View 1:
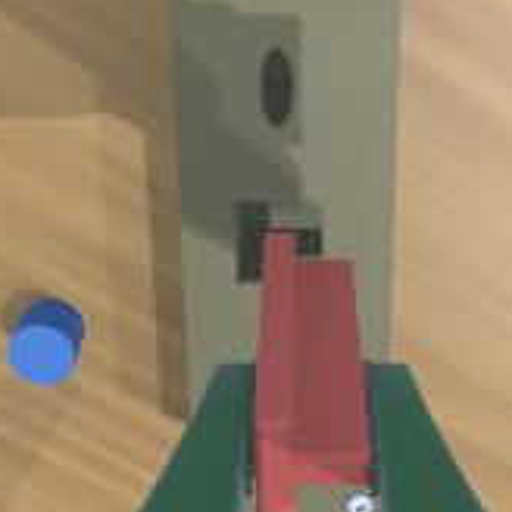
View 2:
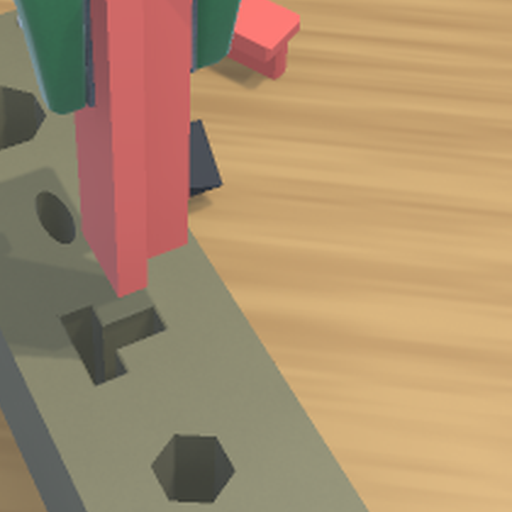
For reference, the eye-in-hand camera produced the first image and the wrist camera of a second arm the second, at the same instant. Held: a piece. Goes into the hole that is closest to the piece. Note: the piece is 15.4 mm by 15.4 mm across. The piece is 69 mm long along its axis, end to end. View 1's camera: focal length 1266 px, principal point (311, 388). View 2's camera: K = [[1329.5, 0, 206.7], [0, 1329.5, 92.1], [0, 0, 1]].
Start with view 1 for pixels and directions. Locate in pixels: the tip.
(308, 270)

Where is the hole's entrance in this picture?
(278, 243)

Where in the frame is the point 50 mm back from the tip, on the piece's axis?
(311, 405)

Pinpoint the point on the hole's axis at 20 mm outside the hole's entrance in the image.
(277, 285)

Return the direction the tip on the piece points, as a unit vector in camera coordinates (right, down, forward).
[-0.01, -0.47, 0.88]

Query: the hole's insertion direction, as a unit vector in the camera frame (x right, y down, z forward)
[-0.01, -0.47, 0.88]

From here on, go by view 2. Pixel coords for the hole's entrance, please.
(118, 332)

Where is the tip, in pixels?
(141, 253)

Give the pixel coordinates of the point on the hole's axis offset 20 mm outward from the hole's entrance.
(115, 263)

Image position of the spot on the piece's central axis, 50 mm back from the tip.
(137, 38)

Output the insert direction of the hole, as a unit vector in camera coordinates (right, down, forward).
[-0.02, 0.71, 0.70]

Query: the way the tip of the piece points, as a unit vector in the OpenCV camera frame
[-0.02, 0.71, 0.70]

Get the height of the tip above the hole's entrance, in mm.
17.6 mm

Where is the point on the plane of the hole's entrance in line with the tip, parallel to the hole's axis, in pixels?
(142, 313)

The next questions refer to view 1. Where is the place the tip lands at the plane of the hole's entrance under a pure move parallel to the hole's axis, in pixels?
(307, 234)

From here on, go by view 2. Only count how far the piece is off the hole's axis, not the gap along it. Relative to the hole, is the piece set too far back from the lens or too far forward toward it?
Too far back from the lens, 4.0 mm.

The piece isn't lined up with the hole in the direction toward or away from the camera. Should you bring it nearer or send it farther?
Nearer

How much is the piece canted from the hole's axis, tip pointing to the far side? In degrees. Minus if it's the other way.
0.0
